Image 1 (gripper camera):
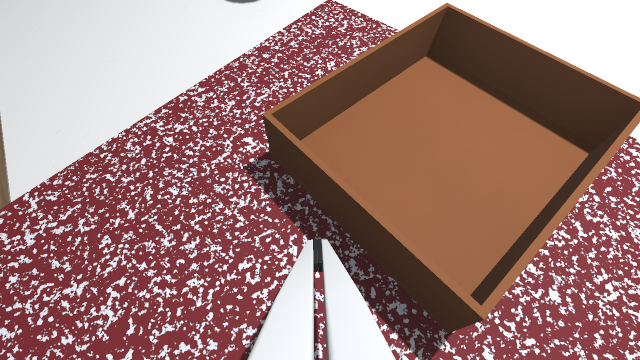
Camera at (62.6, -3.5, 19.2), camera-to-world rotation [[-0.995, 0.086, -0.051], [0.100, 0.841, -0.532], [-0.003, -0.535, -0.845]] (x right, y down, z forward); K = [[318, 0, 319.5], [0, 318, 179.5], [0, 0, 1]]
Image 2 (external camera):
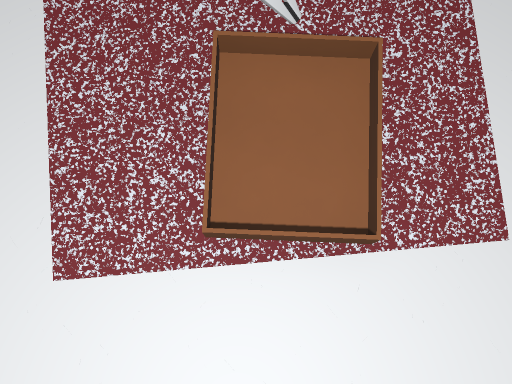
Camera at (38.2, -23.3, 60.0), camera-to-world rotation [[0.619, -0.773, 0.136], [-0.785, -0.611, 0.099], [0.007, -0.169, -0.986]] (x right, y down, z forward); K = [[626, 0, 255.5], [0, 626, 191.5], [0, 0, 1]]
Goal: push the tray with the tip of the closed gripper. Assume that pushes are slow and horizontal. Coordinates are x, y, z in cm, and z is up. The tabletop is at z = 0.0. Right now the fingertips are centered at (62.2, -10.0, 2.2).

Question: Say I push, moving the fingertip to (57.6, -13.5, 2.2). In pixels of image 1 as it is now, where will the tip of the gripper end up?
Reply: (385, 183)

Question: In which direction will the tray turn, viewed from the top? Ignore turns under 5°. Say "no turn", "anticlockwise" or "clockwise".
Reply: no turn

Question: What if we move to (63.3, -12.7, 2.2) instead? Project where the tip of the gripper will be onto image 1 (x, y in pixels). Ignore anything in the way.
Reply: (294, 202)

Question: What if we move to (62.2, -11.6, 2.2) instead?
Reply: (314, 217)

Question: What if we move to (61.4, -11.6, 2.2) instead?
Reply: (327, 216)

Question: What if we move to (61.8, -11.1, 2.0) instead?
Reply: (321, 225)

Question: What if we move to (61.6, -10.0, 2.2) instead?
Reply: (327, 242)

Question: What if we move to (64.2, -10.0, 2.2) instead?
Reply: (281, 246)
